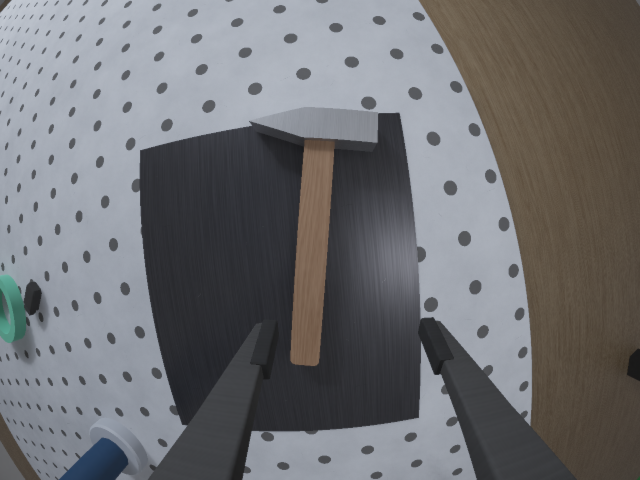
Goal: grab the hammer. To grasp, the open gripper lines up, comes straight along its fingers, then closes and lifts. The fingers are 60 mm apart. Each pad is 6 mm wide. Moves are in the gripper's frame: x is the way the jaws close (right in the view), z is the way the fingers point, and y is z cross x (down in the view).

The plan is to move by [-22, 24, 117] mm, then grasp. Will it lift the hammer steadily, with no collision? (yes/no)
no

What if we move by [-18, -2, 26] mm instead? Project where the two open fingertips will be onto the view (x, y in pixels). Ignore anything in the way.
[250, 291] and [370, 291]

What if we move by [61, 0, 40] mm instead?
[401, 280] and [493, 276]
